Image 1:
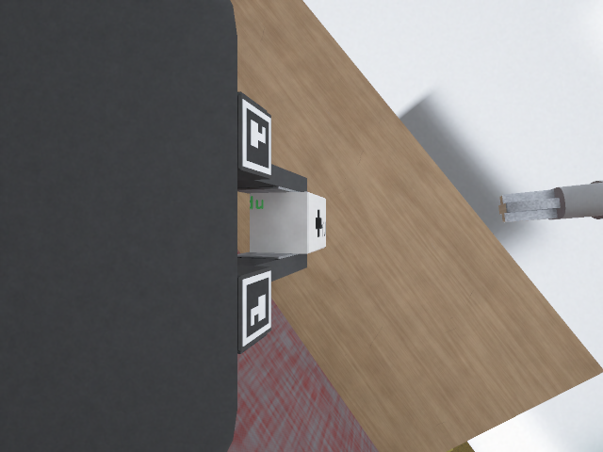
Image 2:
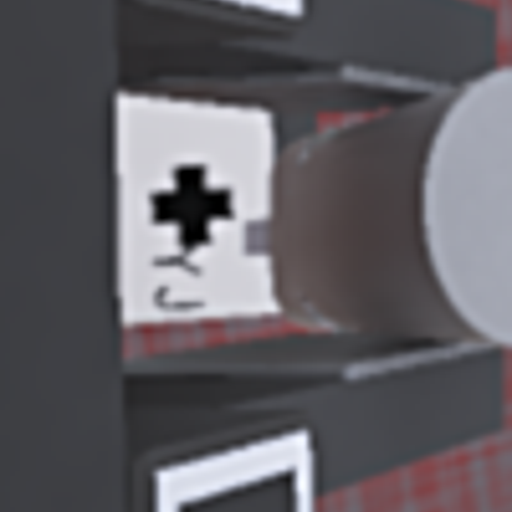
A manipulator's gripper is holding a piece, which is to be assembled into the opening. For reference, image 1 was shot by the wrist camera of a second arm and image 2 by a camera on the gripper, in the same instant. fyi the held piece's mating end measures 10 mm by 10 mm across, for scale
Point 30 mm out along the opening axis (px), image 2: (207, 202)
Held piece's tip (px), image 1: (502, 208)
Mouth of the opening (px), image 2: (192, 205)

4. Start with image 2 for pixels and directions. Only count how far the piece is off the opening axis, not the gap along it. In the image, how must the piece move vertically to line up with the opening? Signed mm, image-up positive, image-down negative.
+4.1 mm

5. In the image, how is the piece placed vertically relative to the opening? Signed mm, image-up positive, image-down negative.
-4.1 mm
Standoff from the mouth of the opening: 67.5 mm
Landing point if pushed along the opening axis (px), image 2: (233, 235)
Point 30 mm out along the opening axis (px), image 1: (395, 223)
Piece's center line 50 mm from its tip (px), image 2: (429, 220)
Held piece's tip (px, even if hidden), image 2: (291, 238)
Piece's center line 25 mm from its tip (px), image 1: (584, 201)
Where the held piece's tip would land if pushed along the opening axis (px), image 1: (321, 210)

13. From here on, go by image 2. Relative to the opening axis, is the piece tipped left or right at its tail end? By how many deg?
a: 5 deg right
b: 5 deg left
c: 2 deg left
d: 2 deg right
a

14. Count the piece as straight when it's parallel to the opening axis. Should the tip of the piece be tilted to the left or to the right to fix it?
The tip should be tilted to the right.
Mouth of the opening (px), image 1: (318, 223)

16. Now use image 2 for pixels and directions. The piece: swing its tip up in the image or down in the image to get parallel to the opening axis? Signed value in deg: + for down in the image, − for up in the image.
-2

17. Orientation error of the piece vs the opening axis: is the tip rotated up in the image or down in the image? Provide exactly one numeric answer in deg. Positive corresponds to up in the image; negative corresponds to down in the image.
-2

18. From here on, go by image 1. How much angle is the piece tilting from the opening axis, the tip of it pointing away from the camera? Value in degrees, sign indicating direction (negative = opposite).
1
